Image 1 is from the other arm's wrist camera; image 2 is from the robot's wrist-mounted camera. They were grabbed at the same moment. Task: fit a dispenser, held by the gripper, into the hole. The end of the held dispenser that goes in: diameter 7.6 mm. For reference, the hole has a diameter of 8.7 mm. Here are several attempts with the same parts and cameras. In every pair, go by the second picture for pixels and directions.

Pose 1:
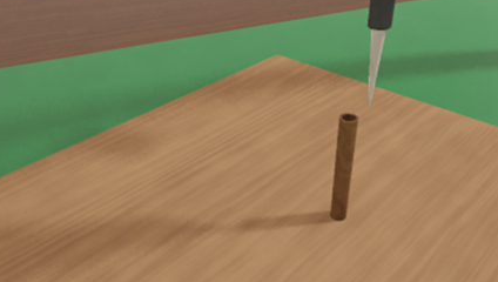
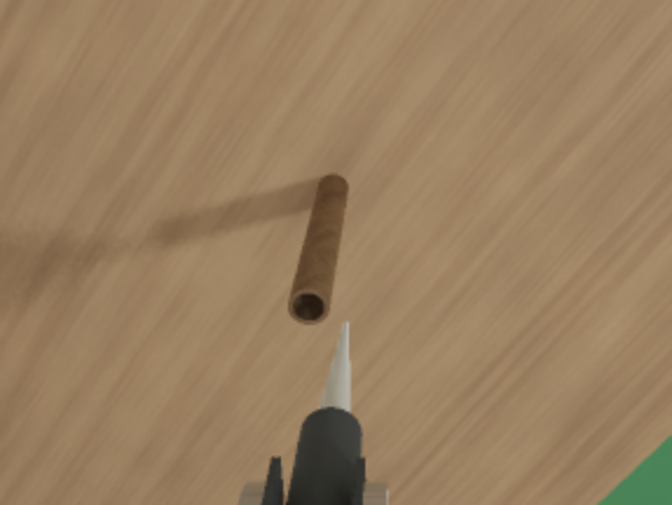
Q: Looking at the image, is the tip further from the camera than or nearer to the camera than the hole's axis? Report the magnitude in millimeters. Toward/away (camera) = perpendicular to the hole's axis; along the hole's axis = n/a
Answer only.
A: 2.3 mm nearer
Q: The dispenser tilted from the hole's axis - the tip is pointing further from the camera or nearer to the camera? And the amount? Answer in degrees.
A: 5.0° further
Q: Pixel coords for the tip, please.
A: (345, 324)

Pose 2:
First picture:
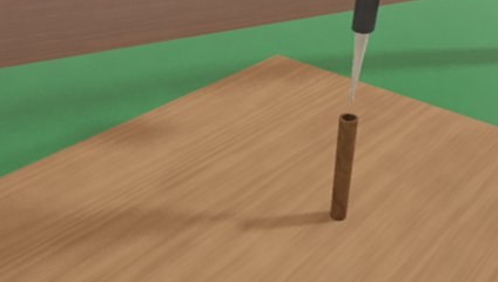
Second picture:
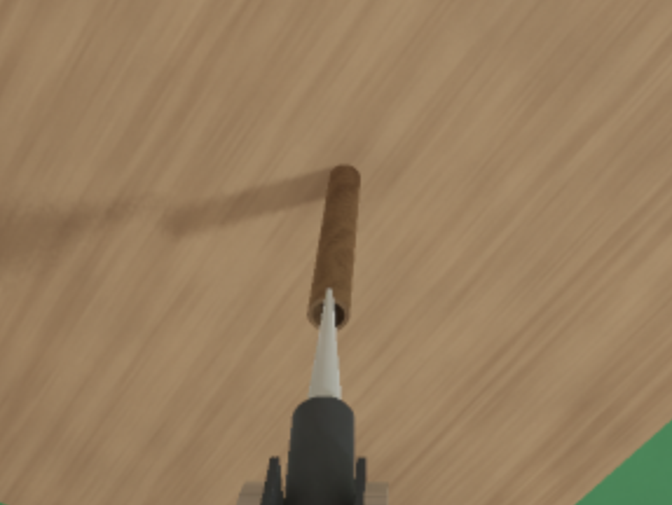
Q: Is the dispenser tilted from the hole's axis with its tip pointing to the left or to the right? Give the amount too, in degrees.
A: 2.5° left
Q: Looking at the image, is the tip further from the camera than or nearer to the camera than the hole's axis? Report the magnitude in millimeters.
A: 11.1 mm nearer
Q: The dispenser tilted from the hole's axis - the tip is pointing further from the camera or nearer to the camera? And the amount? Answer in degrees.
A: 1.2° further
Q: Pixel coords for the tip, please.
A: (329, 290)
